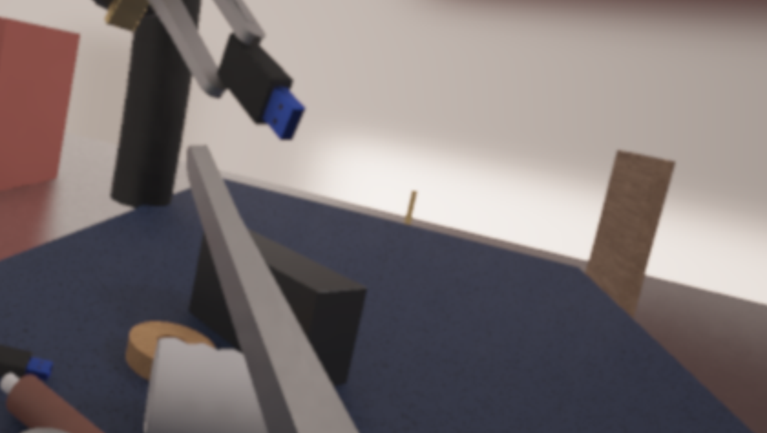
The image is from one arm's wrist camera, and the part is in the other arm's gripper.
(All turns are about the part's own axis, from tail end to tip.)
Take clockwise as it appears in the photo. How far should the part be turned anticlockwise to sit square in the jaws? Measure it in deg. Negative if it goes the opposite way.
-14
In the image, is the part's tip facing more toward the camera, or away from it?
toward
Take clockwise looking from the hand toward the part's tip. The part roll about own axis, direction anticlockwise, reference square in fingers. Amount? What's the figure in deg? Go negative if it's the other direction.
-14
